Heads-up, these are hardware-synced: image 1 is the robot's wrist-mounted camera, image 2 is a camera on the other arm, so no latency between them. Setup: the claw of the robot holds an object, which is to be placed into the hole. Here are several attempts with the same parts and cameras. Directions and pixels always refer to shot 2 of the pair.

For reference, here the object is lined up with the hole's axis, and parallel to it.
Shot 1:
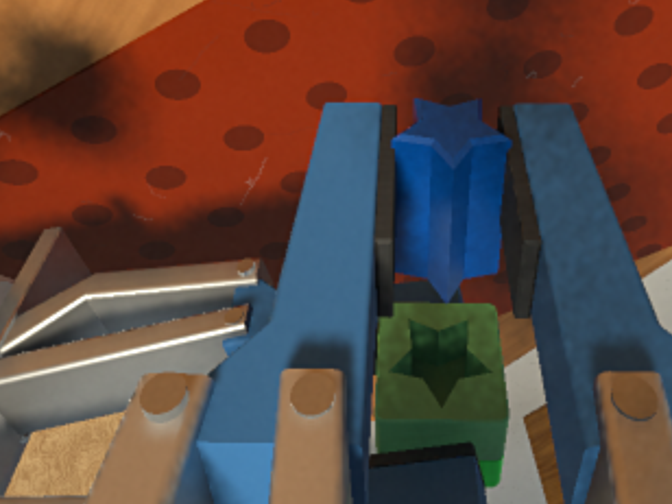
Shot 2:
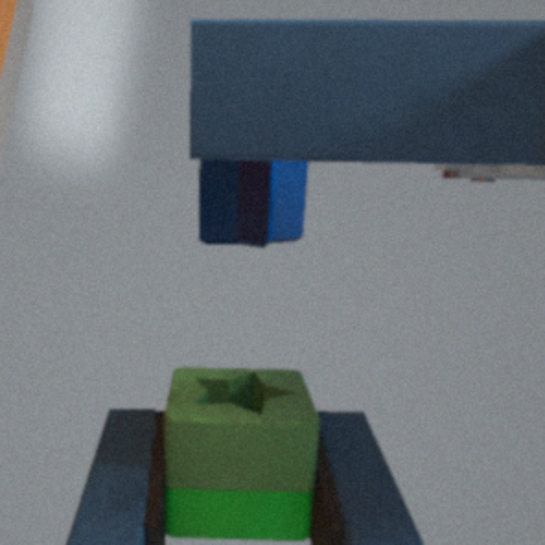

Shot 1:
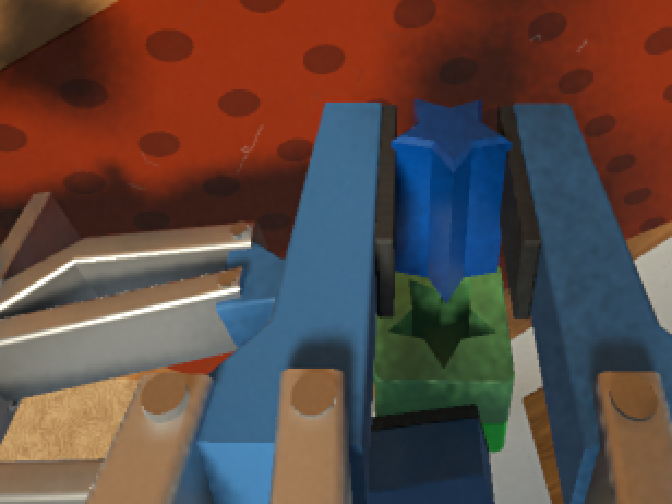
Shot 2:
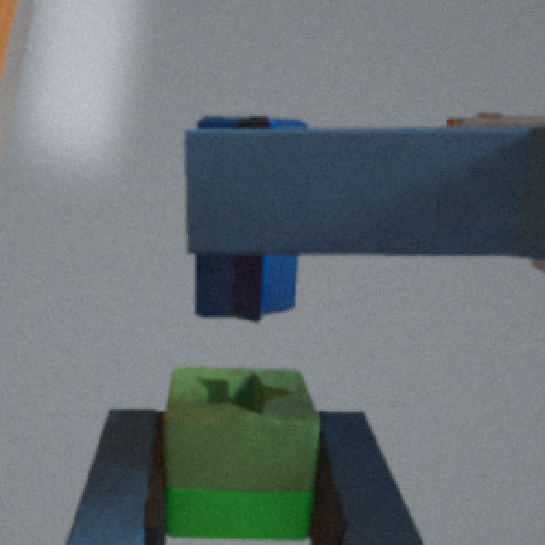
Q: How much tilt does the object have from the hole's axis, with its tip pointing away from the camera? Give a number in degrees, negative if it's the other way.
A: 0.0
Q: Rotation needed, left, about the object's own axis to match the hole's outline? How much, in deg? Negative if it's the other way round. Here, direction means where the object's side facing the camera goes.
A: 0.0
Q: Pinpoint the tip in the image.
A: (240,311)
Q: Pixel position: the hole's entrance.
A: (239,391)
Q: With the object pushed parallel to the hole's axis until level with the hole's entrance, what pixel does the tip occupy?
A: (237,391)

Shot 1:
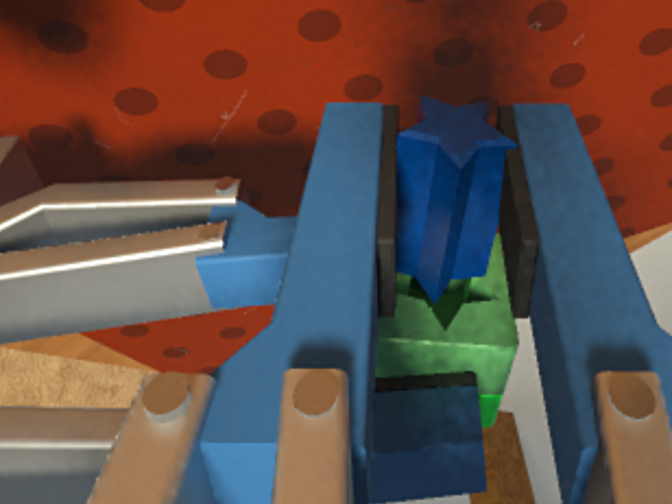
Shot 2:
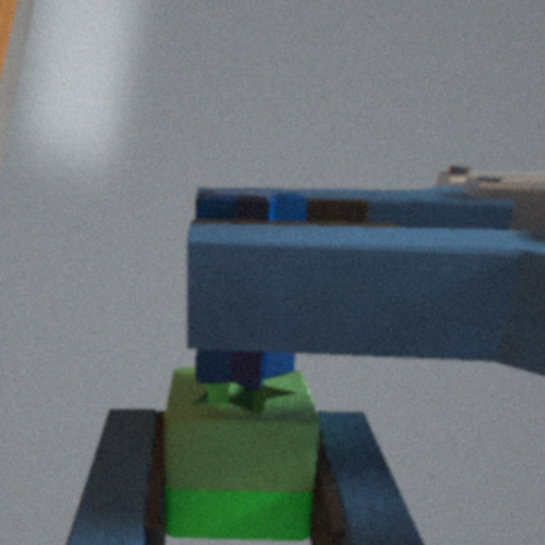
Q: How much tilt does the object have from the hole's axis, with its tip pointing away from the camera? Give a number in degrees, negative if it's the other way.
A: 0.1
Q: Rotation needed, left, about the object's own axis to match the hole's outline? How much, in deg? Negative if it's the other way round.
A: 0.0
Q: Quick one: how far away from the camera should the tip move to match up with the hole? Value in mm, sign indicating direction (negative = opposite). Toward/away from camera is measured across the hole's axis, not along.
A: 2.5
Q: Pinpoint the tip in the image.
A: (240,374)
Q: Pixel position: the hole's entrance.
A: (239,391)
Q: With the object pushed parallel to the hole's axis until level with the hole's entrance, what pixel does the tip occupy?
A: (239,396)
